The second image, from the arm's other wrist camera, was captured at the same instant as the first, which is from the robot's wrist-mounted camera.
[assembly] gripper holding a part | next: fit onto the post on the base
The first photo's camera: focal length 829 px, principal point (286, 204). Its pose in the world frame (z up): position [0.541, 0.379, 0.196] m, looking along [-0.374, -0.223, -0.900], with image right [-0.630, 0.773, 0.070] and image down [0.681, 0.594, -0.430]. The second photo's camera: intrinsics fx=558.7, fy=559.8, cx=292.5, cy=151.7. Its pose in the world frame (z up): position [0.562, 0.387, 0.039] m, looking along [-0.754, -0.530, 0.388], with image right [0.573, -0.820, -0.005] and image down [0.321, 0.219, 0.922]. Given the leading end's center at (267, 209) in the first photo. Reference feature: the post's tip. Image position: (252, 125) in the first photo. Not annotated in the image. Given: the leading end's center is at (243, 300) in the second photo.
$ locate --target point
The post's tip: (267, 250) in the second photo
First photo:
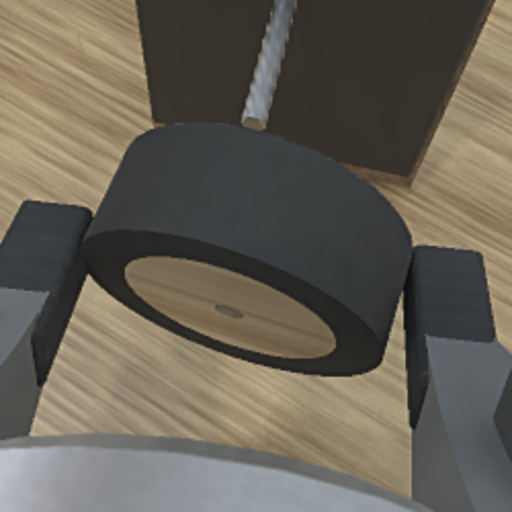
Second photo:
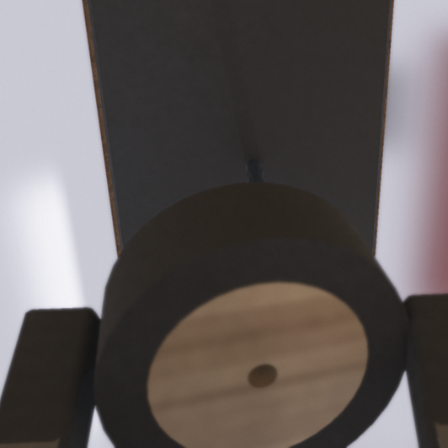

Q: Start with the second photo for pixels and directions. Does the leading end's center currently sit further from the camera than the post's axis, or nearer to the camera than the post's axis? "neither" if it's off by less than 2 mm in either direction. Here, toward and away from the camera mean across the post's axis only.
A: neither

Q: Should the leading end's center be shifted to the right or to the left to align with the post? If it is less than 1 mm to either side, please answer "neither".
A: right

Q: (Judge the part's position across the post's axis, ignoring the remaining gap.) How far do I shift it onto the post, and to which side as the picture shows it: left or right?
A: 5.0 mm to the right

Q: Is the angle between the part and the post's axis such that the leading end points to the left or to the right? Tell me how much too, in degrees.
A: left, 6°

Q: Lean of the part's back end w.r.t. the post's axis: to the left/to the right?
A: right
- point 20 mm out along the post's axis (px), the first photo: (219, 251)
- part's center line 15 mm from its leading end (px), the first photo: (230, 308)
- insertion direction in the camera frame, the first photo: [0.20, -0.88, 0.43]
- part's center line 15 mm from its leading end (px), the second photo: (261, 373)
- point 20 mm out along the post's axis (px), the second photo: (280, 327)
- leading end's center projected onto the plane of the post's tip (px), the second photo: (239, 254)
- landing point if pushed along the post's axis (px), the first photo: (286, 131)

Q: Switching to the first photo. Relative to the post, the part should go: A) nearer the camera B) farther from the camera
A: B
